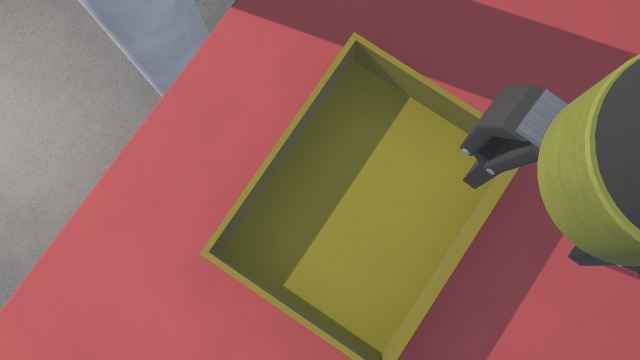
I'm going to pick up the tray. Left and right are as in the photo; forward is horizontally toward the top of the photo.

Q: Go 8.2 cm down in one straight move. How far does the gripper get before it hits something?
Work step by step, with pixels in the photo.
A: Path of the gripper's tip: (530, 209) to (493, 222)
Height above the table: 7.7 cm to -0.6 cm
After 7.5 cm, a finger hits the tray at (440, 197).
Answer: About 7.5 cm
